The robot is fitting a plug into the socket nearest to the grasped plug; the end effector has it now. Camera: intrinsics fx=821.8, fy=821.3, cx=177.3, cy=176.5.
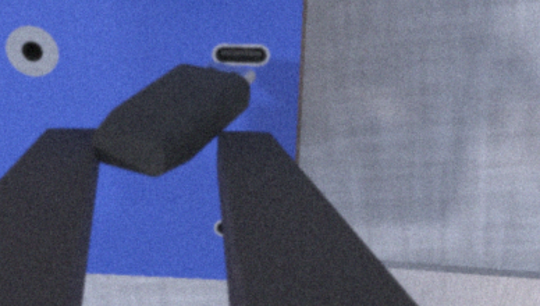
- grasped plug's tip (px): (230, 71)
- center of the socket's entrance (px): (240, 54)
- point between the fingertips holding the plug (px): (158, 144)
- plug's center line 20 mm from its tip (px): (172, 117)
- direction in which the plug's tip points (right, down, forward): [0.44, -0.41, 0.80]
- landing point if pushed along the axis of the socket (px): (235, 43)
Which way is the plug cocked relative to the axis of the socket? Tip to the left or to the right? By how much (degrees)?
20° right
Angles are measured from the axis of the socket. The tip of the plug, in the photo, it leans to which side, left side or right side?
right
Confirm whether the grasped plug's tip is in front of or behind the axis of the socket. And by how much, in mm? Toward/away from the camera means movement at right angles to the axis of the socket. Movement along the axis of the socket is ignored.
1.9 mm in front
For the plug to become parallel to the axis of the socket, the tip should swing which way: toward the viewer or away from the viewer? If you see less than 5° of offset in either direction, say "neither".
neither
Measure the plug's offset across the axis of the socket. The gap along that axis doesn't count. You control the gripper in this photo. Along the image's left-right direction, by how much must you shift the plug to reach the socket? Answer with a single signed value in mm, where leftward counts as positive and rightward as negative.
-1.2 mm
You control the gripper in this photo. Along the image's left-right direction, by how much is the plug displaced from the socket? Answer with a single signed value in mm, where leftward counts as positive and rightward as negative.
+1.2 mm
